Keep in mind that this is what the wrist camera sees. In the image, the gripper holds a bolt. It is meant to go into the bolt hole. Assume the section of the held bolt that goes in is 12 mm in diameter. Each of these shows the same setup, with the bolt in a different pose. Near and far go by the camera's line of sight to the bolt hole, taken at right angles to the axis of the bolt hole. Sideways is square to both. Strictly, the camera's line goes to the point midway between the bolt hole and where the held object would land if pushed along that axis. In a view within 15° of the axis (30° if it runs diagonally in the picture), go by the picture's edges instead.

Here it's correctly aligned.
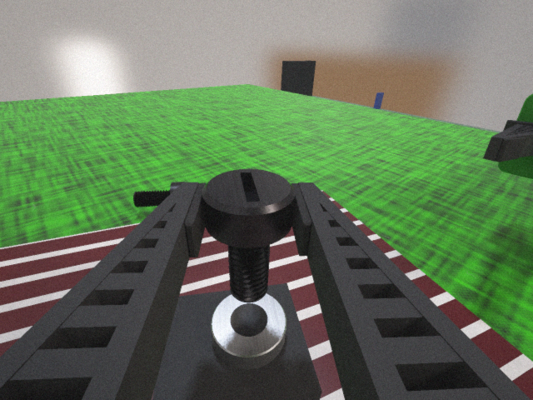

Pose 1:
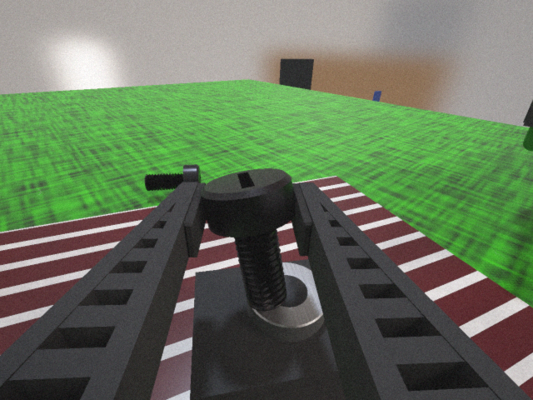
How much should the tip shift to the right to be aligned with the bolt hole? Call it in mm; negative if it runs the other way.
5.9

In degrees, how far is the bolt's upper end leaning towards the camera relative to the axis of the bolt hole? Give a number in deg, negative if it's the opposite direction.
-10

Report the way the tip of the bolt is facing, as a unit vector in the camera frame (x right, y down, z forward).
[0.15, 0.93, 0.32]

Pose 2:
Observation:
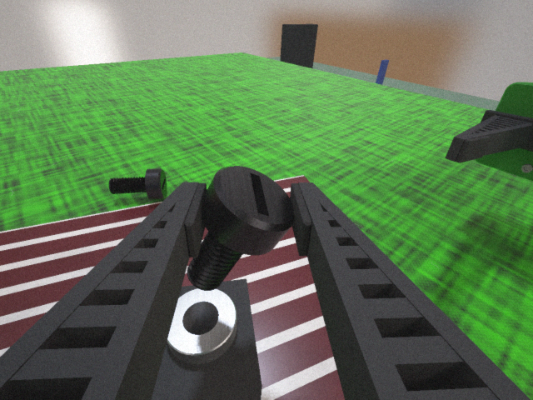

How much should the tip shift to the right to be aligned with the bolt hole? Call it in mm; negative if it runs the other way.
-3.5

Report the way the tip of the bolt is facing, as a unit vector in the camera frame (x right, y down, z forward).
[-0.49, 0.71, 0.51]

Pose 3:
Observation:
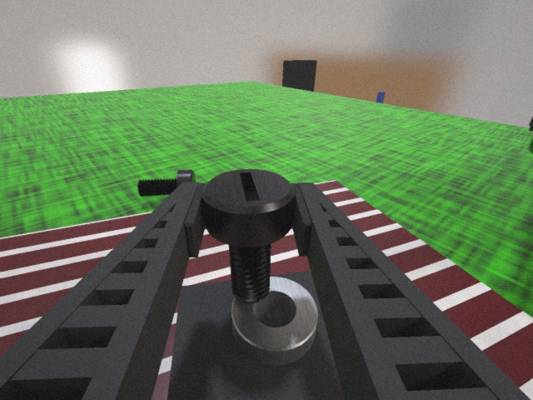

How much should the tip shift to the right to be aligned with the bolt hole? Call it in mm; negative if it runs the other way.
7.4

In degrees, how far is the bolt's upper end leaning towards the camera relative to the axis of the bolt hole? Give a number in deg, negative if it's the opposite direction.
0

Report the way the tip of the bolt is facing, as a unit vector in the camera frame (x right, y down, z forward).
[-0.01, 0.87, 0.49]

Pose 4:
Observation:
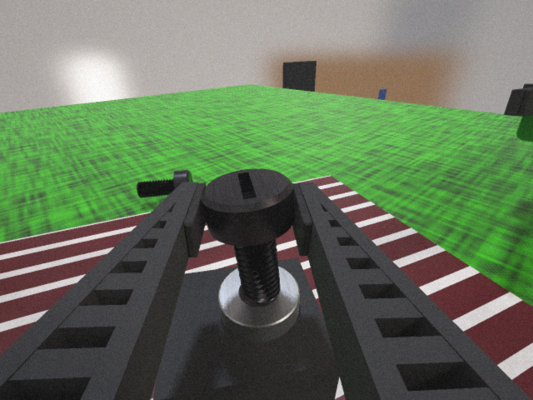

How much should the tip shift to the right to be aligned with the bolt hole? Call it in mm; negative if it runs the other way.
-0.9

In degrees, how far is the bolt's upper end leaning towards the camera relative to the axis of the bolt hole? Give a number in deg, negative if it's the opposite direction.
-1

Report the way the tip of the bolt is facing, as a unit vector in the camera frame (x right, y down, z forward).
[0.10, 0.88, 0.47]

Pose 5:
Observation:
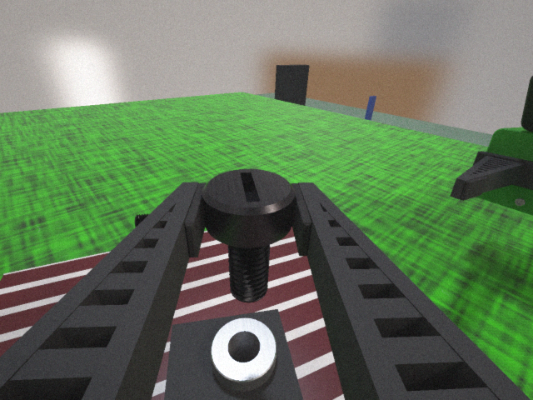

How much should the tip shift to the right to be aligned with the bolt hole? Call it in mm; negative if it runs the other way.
-1.7

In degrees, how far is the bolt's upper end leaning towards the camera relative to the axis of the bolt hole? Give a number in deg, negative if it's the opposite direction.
0

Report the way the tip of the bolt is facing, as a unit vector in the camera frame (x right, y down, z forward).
[-0.03, 0.86, 0.50]

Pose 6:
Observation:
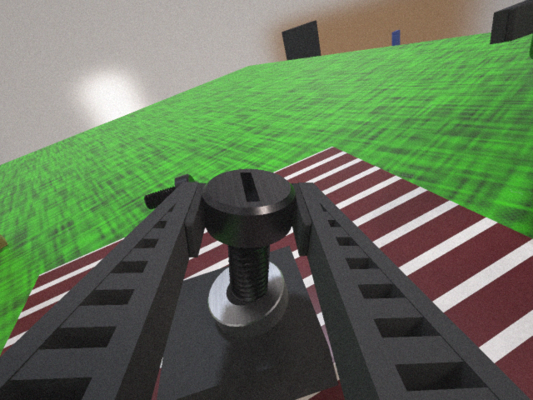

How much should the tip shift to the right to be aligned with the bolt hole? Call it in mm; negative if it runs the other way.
-1.1

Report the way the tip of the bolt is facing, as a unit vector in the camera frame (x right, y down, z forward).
[-0.03, 0.86, 0.50]

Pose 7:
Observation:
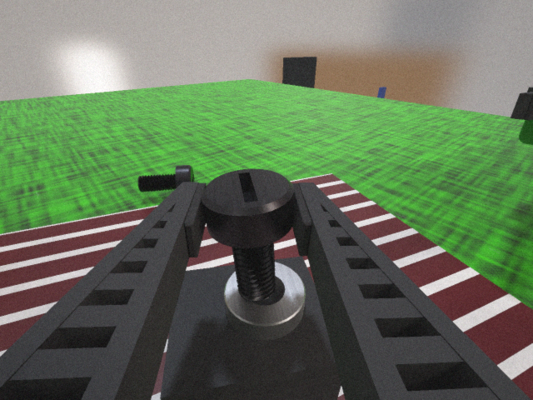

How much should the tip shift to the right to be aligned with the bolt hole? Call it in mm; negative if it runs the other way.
2.4

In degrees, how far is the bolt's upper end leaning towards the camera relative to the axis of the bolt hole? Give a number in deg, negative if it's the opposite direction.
0

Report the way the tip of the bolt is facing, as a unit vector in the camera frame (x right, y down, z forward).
[0.05, 0.86, 0.51]
